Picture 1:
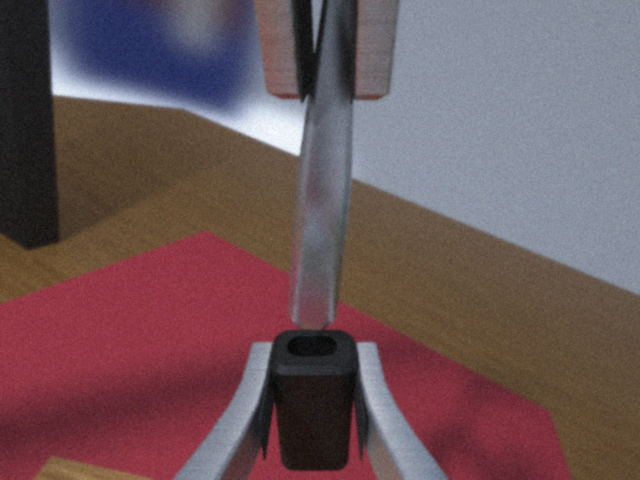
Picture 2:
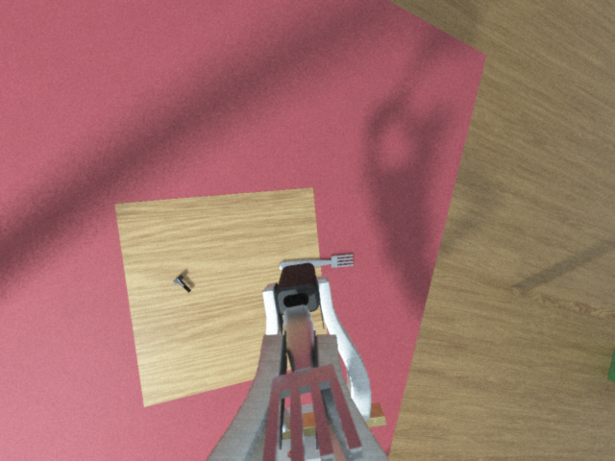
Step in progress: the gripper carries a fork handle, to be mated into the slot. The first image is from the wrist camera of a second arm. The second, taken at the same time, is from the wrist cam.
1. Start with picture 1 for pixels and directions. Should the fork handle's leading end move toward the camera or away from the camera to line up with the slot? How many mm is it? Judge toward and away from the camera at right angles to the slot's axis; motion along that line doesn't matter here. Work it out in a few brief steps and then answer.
Picture 1: leading end at (311, 325), slot at (311, 345)
Picture 2: leading end at (296, 310), slot at (296, 300)
Let g be the gap along the axis, d the offset away from picture 1's camera, and s the offset to the right in picture 1
s ≈ 0.0 mm
In picture 1 it looks 5.6 mm out along the axis: 0.68 g + 0.73 d = 5.6
In picture 2 it looks 5.7 mm out along the axis: 0.36 g - 0.9 d - 0.25 s = 5.7
Solving: g = 10.5 mm, d = -2.1 mm
=> Away, 2.1 mm
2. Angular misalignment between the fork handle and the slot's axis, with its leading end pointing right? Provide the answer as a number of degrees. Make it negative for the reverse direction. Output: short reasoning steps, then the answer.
Leading end at (311, 325)
50 mm back along its center line: (326, 151)
If it were straight, that would be at (308, 155)
The difference has a component of 18.7 px right
At about 4.28 px/mm, that's 18.7 / 4.28 = 4.4 mm
Its rear end leans asin(4.4 / 50) = 5° that way, so its leading end points left
=> -5
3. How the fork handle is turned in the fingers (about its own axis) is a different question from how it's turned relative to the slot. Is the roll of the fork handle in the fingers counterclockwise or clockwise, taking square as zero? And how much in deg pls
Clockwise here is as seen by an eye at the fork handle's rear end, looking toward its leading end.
Counterclockwise, 11°
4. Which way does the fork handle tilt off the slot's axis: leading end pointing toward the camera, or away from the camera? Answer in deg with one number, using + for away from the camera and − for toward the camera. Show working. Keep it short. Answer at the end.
If it were straight, the fork handle would be seen about 46° from end-on
It's seen about 56° from end-on
Its rear end leans 56 - 46 = 10° away from the camera, so its leading end points toward the camera
=> -10
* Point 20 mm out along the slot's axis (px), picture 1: (311, 295)
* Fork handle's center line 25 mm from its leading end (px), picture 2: (297, 321)
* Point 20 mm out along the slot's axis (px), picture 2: (295, 314)
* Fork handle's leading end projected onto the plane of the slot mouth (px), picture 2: (296, 303)
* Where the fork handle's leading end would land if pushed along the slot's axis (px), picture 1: (311, 351)
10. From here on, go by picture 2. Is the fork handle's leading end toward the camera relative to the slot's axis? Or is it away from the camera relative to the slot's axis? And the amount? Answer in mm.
Away, 2.0 mm
